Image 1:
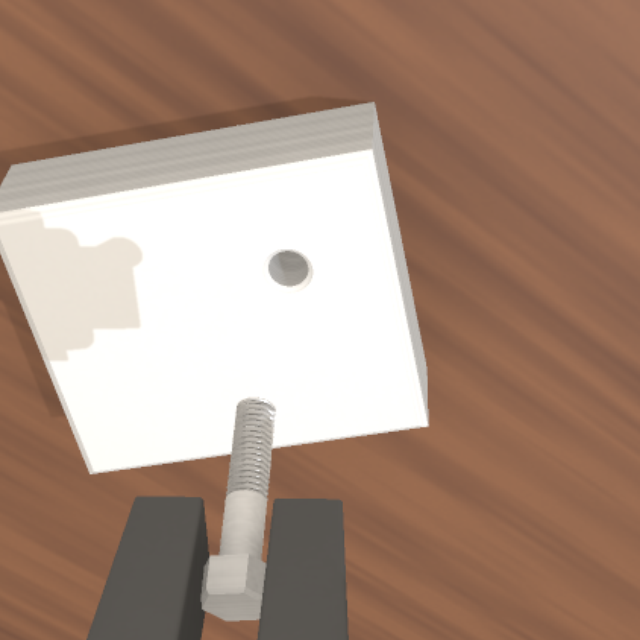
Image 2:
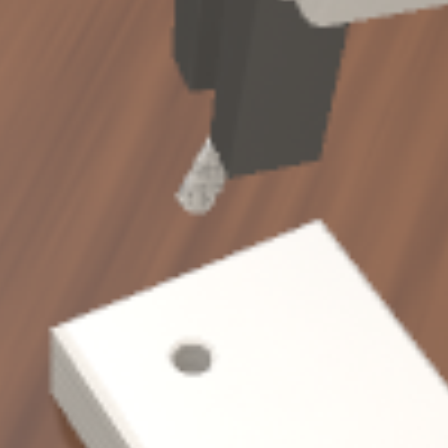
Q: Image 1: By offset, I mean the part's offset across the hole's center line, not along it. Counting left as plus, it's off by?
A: 1.2 mm
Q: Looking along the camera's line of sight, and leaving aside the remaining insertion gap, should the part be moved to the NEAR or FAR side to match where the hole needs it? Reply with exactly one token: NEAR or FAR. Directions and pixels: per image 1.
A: FAR
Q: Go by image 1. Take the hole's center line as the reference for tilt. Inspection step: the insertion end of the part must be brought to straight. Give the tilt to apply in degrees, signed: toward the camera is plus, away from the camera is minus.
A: -20.2°
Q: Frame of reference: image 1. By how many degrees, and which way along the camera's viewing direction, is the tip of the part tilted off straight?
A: 20.2° toward the camera
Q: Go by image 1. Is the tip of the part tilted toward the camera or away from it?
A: toward
